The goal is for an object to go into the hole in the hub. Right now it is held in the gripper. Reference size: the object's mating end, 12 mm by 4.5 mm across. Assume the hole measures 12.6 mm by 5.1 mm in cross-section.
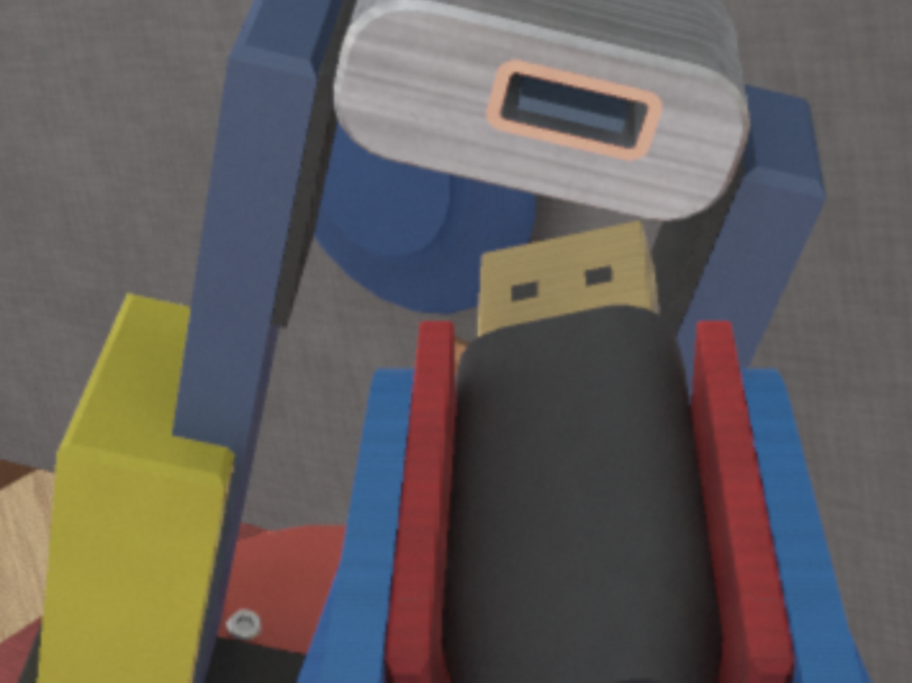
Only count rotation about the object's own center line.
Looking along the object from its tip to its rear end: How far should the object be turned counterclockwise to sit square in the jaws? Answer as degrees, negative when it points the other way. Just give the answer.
+15
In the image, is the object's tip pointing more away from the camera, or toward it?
Away
